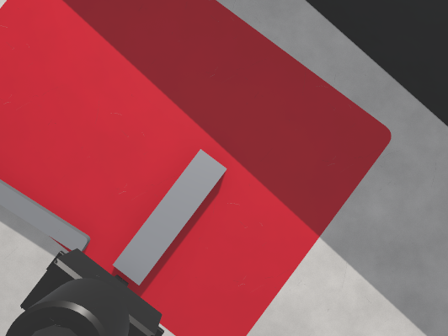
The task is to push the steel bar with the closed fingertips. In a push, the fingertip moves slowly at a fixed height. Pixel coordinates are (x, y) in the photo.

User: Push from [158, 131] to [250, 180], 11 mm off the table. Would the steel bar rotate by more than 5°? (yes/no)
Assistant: yes
